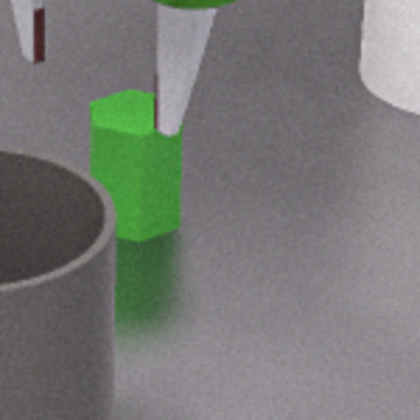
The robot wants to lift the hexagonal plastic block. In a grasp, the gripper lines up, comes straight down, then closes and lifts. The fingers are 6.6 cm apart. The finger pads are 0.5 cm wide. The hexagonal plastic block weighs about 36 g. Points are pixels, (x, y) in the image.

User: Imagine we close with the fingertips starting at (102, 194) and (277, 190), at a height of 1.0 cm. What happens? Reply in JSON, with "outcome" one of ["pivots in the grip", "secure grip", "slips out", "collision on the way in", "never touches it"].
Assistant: {"outcome": "collision on the way in"}
